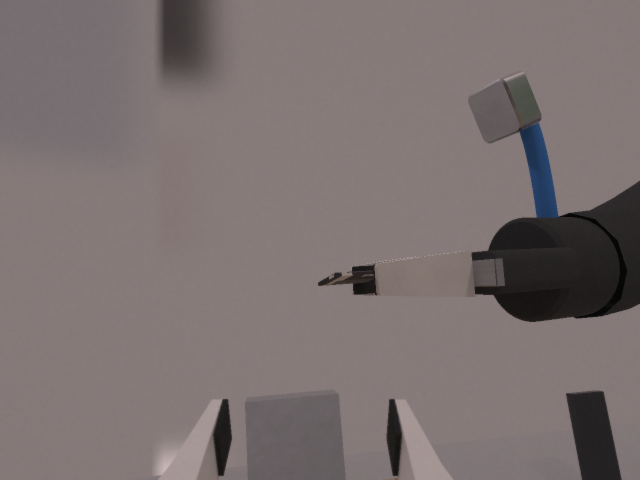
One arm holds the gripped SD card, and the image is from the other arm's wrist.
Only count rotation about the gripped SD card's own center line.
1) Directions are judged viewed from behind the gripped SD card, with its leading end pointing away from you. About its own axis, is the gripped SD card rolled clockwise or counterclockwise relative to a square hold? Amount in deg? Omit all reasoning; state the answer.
Clockwise, 11.8°

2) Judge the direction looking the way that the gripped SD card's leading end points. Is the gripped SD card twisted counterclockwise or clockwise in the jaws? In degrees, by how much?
Clockwise, 11.8°

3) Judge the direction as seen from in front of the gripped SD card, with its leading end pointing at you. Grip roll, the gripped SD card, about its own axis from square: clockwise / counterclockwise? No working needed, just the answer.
Counterclockwise

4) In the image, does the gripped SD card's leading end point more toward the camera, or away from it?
Toward

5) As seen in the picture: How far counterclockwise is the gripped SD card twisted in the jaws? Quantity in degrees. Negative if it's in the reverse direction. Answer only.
11.8
